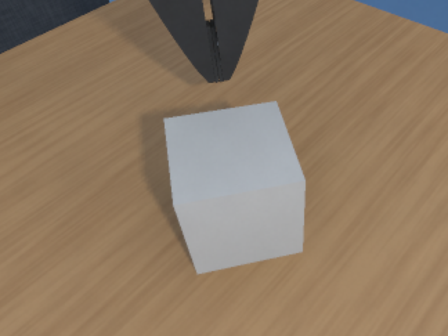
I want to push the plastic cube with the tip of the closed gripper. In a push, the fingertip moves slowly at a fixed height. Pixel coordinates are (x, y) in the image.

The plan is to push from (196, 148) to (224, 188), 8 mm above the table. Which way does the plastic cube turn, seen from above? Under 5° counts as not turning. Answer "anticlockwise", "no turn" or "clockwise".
no turn
